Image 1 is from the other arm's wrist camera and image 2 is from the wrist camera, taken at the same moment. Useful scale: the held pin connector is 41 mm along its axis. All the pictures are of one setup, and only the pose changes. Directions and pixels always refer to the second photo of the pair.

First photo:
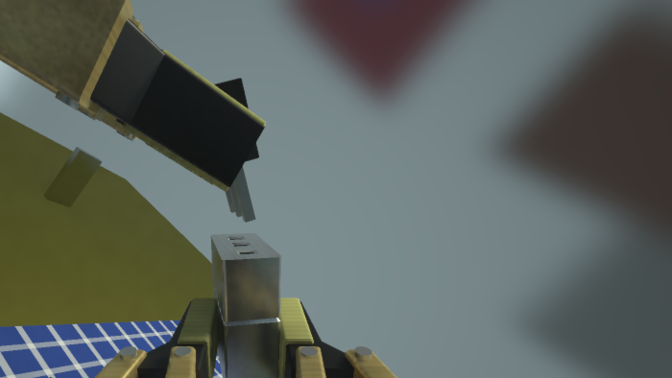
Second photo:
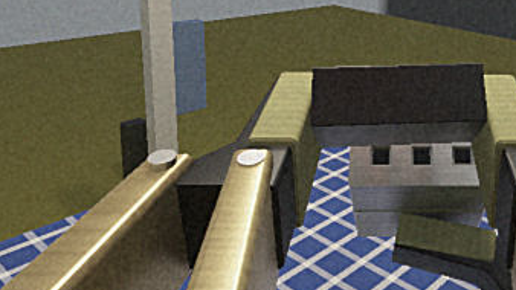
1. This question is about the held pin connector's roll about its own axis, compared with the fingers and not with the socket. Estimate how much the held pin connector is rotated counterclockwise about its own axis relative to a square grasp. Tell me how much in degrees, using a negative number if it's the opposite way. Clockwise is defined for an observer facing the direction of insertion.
3.0

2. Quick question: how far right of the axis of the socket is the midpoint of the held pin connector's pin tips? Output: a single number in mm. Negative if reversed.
-8

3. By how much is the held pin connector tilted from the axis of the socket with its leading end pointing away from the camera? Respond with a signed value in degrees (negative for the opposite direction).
14.1

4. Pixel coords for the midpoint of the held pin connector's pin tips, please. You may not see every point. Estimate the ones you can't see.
x=393, y=135

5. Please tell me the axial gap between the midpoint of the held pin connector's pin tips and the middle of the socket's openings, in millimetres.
9

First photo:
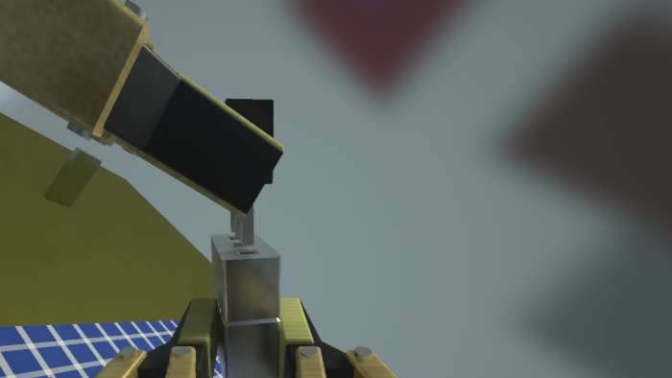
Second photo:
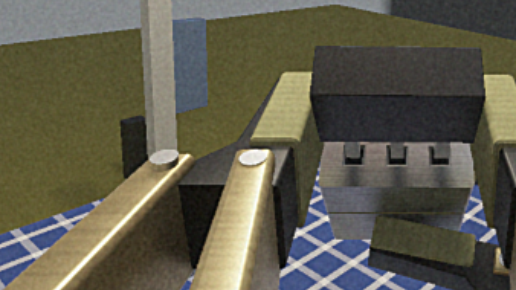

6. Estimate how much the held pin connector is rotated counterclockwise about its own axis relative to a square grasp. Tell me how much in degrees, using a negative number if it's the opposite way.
0.0

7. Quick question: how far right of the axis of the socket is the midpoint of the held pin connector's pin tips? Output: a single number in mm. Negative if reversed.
0

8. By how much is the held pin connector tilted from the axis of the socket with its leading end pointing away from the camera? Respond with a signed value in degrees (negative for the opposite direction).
0.0

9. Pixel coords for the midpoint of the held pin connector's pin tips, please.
x=397, y=151

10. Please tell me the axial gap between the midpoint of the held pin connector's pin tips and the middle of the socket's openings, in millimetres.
2

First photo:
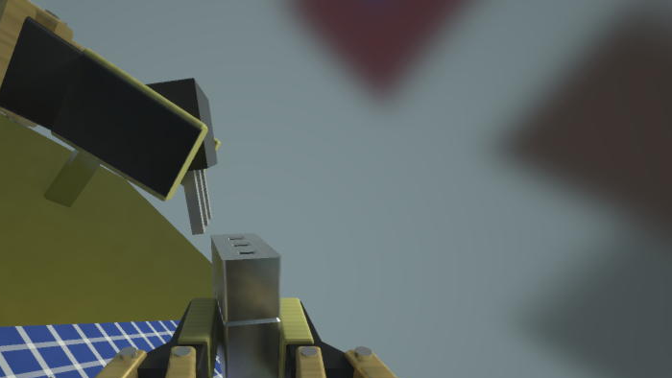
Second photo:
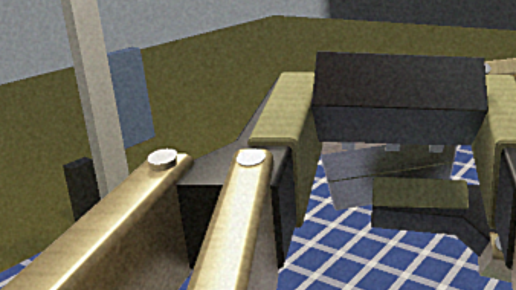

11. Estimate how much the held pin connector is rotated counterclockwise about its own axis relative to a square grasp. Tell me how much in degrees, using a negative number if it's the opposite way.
-0.2

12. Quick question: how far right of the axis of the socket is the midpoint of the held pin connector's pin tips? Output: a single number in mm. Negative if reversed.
1

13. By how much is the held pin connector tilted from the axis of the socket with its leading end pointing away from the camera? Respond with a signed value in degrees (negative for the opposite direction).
6.4

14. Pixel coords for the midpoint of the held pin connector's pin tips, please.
x=392, y=144

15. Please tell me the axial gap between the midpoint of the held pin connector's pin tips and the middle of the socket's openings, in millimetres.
7
